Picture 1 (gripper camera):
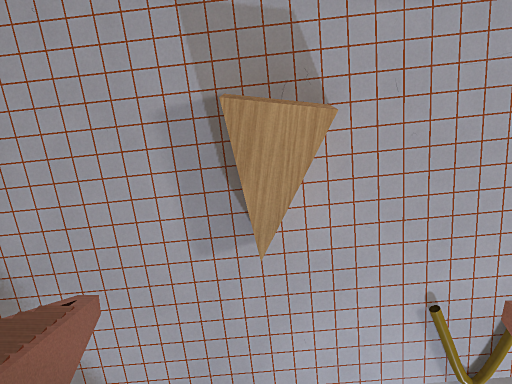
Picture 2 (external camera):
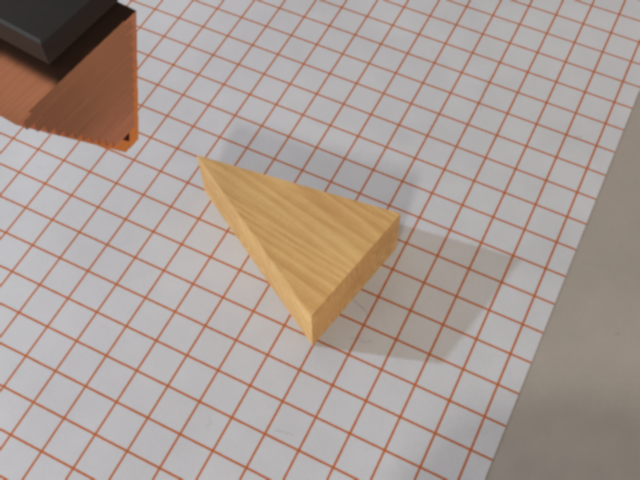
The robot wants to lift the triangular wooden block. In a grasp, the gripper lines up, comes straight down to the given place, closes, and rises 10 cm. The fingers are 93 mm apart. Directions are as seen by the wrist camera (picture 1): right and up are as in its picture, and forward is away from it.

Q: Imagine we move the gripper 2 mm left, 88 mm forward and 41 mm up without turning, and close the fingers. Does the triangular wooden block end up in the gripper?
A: No.

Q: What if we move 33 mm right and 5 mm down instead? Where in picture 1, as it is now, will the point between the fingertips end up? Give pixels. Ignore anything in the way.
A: (442, 328)
